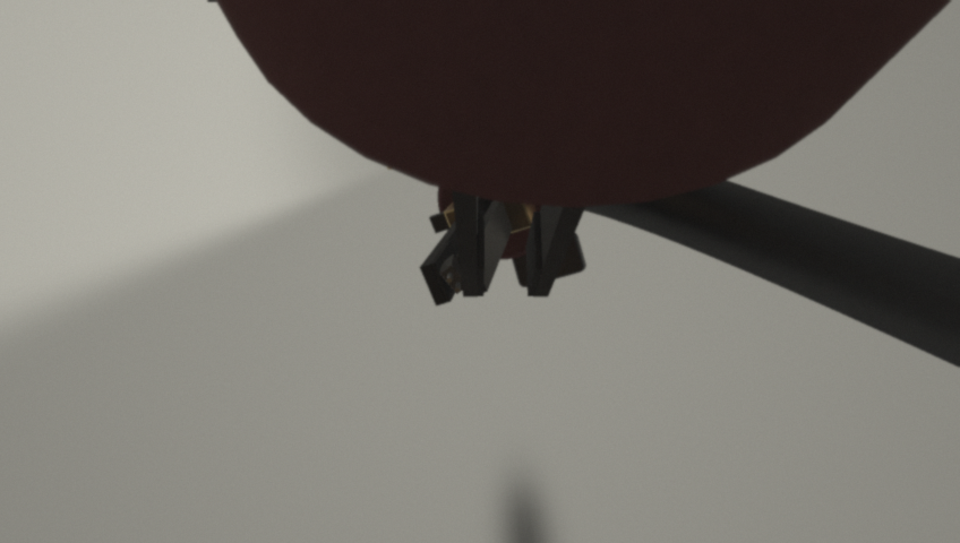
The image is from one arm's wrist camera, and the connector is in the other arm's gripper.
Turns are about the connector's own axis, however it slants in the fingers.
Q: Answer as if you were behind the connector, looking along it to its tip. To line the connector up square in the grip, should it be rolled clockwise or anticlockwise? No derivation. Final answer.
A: Anticlockwise
